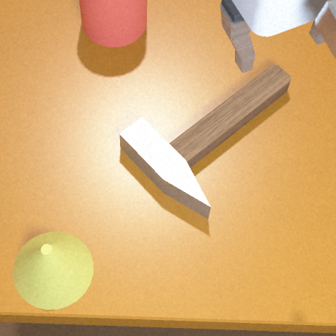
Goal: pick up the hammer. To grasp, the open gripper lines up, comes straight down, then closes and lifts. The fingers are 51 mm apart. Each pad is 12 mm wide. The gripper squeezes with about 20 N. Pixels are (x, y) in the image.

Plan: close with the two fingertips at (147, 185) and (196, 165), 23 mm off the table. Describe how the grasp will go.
It's held firmly, and lifts cleanly.
